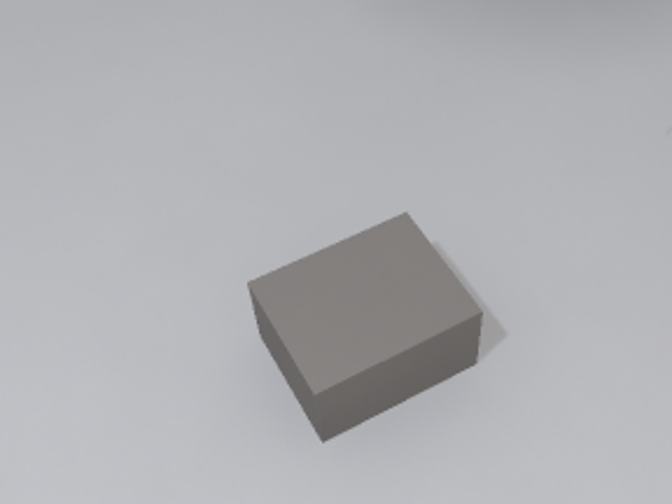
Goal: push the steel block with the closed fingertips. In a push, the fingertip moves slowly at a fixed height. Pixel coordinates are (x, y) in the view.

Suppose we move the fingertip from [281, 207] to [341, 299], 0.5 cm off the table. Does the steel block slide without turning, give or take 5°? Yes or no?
Yes

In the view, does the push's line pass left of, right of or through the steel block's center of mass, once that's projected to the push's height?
Through it
